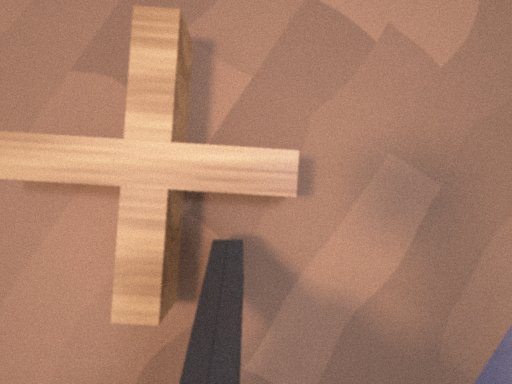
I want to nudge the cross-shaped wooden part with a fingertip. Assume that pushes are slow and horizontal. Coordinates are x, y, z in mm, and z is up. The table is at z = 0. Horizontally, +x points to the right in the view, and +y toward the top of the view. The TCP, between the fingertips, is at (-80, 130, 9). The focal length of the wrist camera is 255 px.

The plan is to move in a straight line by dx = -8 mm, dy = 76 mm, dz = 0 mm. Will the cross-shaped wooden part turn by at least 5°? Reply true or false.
true

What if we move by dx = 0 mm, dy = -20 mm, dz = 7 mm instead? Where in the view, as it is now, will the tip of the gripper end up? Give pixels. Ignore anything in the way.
(227, 310)

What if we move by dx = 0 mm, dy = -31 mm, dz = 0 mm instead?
(229, 327)

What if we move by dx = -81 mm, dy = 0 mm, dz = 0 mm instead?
(47, 259)
